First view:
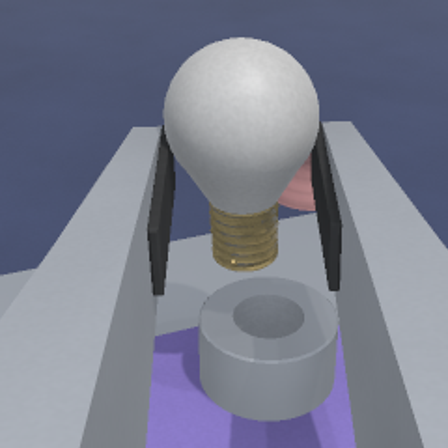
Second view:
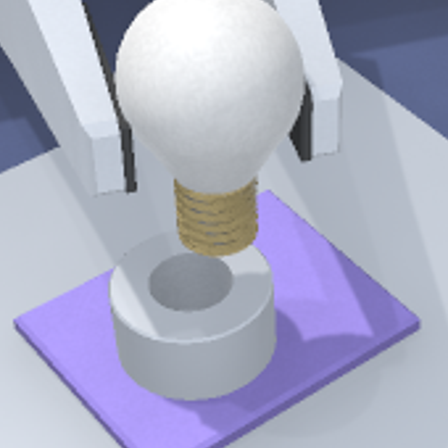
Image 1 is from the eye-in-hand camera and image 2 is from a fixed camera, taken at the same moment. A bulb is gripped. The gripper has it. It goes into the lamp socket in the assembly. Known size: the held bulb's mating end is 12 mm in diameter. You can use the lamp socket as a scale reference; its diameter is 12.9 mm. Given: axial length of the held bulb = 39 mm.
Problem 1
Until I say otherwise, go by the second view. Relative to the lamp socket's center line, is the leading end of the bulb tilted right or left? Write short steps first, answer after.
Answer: Leading end at (218, 232)
30 mm back along its center line: (209, 59)
If it were straight, that would be at (203, 64)
The difference has a component of 6.5 px right
At about 7.63 px/mm, that's 6.5 / 7.63 = 0.9 mm
Its top leans asin(0.9 / 30) = 2° that way, so its leading end points left
Answer: Left
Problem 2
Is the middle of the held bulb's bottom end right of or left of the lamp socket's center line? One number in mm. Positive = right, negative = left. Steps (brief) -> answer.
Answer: Leading end at (218, 232), lamp socket at (190, 281)
Gap along the axis ≈ 11.4 mm
Pushed straight in, it lands at (222, 287)
Its miss has a component of 31.2 px right
Scale that way ≈ 6.65 px/mm
Offset = 31.2 / 6.65 = 4.7 mm
Answer: 4.7
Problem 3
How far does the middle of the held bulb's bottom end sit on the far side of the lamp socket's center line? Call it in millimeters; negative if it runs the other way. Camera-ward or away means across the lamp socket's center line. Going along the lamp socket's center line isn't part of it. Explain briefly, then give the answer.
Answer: The second view: leading end at (218, 232), lamp socket at (190, 281)
The first view: leading end at (245, 253), lamp socket at (268, 315)
Let g be the gap along the axis, d the offset away from the second view's camera, and s the offset to the right in the second view
s ≈ 4.7 mm
In the second view it looks 6.7 mm out along the axis: 0.72 g + 0.7 d - 0.01 s = 6.7
In the first view it looks 10.6 mm out along the axis: 0.8 g - 0.6 d + 0.07 s = 10.6
Solving: g = 11.3 mm, d = -2.0 mm
Answer: -2.0
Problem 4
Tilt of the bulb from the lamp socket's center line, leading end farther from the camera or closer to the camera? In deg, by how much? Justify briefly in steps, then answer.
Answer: Leading end at (218, 232)
30 mm back along its center line: (209, 59)
If it were straight, that would be at (203, 64)
The difference has a component of 4.6 px farther from the camera
At about 4.48 px/mm, that's 4.6 / 4.48 = 1.0 mm
Its top leans asin(1.0 / 30) = 2° that way, so its leading end points closer to the camera
Answer: 2 degrees closer
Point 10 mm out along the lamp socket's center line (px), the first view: (269, 269)
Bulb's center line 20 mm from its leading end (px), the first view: (242, 153)
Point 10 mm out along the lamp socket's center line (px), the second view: (185, 233)
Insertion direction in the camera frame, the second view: [-0.02, 0.72, 0.69]
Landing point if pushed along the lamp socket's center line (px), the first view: (244, 306)
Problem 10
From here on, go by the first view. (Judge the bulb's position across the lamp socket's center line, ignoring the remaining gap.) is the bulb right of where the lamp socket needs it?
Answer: no
